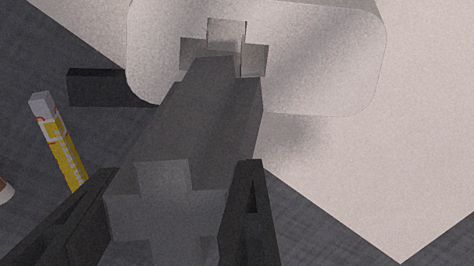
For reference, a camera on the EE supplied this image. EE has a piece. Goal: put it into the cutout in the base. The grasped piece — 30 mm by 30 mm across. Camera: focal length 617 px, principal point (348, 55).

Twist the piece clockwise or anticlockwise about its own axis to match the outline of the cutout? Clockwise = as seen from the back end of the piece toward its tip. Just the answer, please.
clockwise
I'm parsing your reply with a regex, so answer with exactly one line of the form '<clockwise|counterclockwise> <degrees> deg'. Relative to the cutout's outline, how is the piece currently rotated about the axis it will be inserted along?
counterclockwise 12 deg
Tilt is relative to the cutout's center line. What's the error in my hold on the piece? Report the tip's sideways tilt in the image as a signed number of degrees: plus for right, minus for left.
8°
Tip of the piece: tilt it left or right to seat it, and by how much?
Left by 8°
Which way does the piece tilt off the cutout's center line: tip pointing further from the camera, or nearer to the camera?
further
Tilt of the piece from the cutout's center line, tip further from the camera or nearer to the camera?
further
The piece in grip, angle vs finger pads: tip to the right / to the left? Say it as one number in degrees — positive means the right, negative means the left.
0
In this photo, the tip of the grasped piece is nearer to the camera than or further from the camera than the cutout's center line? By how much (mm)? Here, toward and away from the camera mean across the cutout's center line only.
further, 12.8 mm
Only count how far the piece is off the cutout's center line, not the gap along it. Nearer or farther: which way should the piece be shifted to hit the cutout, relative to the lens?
Nearer
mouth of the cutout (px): (223, 57)
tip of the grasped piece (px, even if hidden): (220, 95)
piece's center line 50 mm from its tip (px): (190, 164)
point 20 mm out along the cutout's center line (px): (221, 88)
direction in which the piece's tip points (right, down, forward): [-0.03, -0.33, 0.94]
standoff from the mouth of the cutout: 4.6 mm
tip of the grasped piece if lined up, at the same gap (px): (223, 64)
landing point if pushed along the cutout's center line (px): (220, 88)
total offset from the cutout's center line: 12.8 mm
